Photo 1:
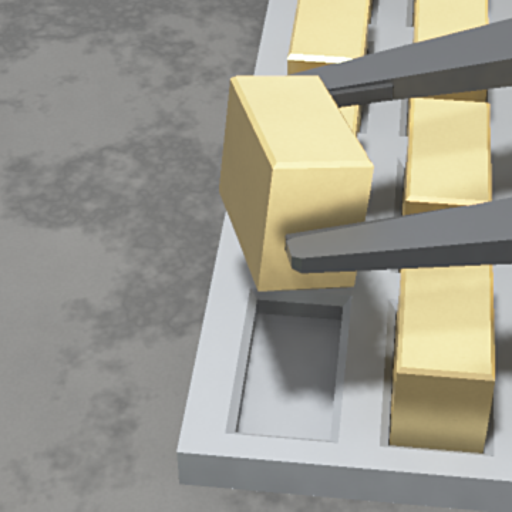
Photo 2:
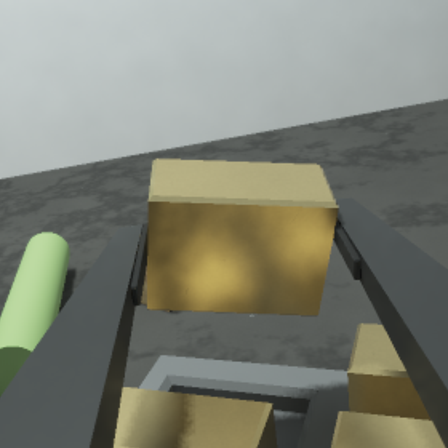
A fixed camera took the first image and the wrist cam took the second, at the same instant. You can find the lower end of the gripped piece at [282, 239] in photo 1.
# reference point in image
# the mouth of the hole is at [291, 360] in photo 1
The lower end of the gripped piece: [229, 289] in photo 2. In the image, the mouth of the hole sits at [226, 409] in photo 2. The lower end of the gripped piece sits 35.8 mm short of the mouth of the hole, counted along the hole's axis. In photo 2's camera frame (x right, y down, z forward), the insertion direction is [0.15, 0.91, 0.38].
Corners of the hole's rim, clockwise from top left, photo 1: [257, 294], [343, 300], [330, 435], [234, 426]
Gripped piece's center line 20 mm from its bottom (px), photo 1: [293, 161]
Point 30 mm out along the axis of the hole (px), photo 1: [292, 272]
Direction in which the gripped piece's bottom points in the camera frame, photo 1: [-0.12, 0.87, 0.48]
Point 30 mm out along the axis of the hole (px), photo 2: [213, 314]
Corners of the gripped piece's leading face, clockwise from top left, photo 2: [154, 265], [301, 271], [313, 316], [151, 309]
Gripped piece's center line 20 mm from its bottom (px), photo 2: [236, 221]
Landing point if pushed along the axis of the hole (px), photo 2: [244, 404]
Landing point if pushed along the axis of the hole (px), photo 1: [282, 346]
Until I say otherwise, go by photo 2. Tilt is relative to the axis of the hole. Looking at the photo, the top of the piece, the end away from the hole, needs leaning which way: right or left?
left
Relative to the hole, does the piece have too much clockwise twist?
No.
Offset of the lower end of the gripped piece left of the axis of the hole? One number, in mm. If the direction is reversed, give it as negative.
-5.0
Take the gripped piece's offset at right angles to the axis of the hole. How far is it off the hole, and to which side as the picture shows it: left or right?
5.0 mm to the right
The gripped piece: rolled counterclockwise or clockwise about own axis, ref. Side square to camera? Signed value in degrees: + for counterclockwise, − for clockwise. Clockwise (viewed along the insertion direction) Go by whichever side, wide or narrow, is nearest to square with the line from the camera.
6
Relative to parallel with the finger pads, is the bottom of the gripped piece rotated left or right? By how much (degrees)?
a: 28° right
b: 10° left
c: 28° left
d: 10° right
b
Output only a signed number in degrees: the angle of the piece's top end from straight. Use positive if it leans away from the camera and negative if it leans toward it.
-9
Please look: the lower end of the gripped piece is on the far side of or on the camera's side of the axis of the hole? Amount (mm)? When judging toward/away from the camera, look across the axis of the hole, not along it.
1.1 mm to the far side
